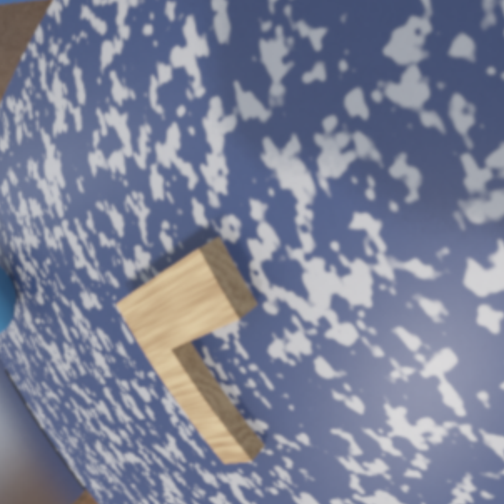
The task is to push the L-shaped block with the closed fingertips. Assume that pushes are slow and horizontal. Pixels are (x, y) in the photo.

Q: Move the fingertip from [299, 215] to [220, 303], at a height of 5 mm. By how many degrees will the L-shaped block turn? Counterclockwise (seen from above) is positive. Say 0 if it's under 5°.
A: 0
